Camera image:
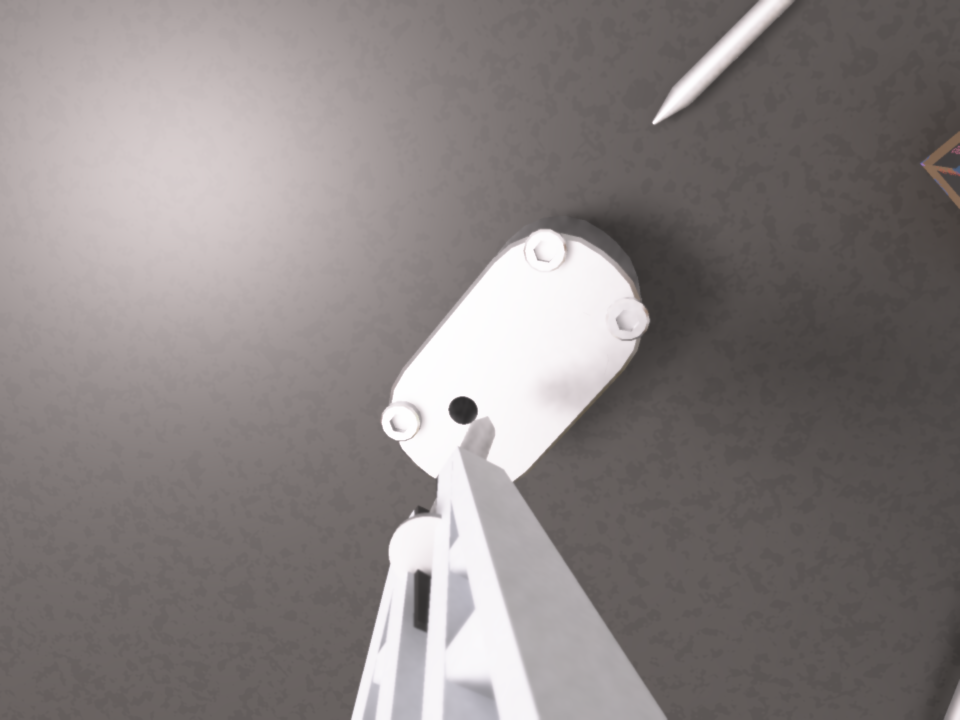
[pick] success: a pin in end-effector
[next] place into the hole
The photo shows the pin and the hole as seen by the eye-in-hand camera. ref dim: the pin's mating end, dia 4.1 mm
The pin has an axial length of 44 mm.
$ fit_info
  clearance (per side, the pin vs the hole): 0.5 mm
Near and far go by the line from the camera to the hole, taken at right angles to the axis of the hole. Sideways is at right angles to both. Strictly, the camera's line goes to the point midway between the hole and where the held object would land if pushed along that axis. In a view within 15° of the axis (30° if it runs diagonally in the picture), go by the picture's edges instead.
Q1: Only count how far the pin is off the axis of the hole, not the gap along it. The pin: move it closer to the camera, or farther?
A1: Farther
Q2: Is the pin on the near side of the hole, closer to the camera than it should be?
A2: Yes
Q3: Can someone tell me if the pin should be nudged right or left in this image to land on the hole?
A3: It should be nudged left.
